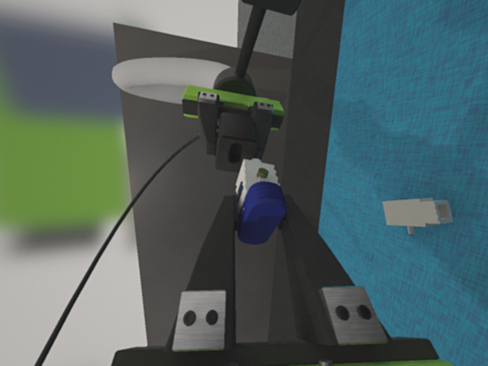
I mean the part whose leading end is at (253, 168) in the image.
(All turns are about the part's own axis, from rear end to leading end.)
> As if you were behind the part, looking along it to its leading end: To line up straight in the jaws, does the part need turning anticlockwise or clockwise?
anticlockwise
